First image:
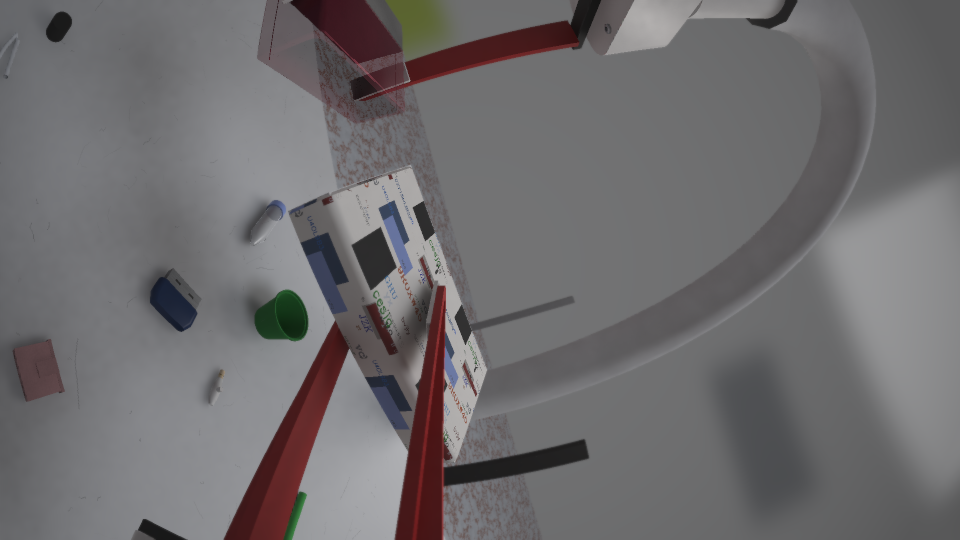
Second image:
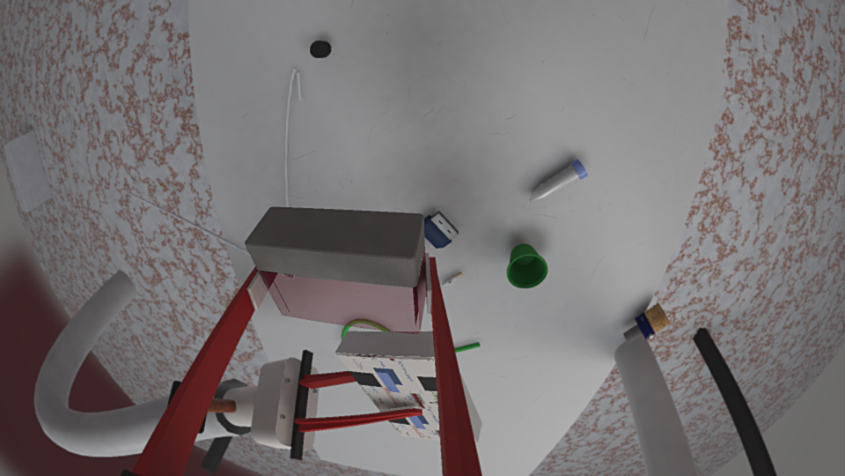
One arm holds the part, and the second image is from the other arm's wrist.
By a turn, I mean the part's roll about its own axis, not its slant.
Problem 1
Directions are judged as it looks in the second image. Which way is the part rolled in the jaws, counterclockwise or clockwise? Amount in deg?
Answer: Clockwise, 13°
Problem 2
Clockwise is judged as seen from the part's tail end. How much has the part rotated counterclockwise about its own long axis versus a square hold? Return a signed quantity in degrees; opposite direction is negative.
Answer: 13
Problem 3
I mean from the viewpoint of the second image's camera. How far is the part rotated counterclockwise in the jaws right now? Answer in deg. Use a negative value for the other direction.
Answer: -13
